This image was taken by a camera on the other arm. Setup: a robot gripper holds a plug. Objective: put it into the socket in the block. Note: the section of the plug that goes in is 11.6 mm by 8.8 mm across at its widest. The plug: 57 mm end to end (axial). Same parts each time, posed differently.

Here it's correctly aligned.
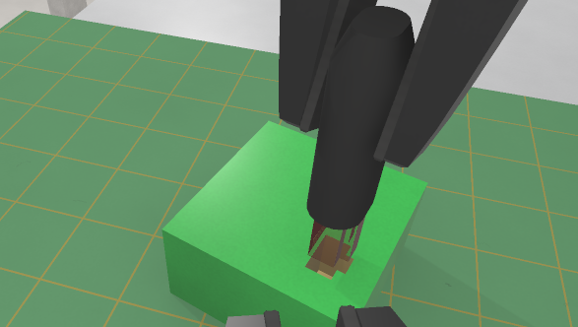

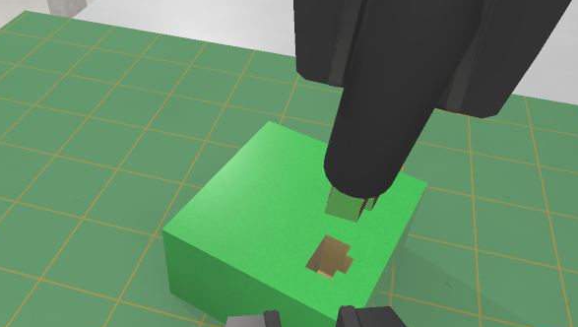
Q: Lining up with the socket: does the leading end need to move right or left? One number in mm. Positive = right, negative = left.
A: -0.8
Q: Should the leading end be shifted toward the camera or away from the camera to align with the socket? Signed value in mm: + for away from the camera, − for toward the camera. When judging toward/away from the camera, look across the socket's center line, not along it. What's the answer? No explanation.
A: +4.2
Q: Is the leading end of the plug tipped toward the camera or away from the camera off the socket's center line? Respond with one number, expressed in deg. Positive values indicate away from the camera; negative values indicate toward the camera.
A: +17.6
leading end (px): (346, 193)

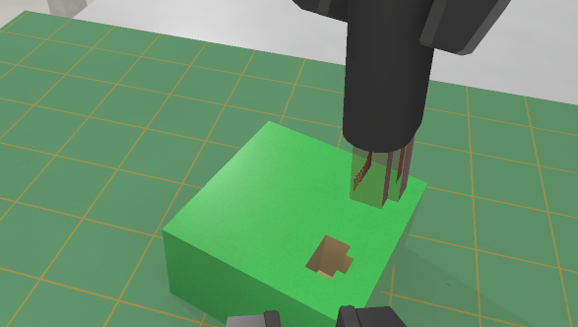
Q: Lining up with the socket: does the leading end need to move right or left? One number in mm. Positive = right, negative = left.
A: -6.3
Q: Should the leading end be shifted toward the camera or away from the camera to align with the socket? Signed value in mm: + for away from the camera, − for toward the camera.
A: +0.8
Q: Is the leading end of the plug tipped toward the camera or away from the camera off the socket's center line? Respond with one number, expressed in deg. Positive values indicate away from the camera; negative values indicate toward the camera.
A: -1.5
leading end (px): (375, 187)

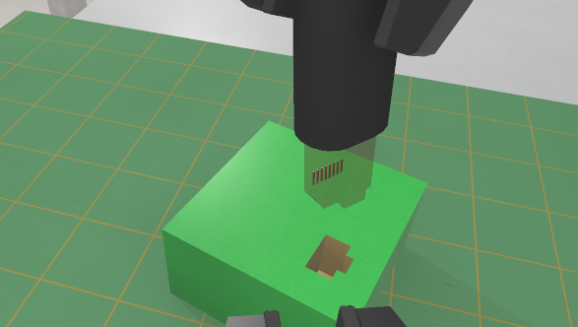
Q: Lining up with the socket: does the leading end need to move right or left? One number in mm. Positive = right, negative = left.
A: +1.3
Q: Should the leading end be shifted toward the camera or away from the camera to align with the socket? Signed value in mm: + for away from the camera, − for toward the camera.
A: +4.5
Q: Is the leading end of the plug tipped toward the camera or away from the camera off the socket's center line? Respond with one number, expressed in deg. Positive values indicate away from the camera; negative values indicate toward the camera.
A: -2.2
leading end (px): (337, 189)
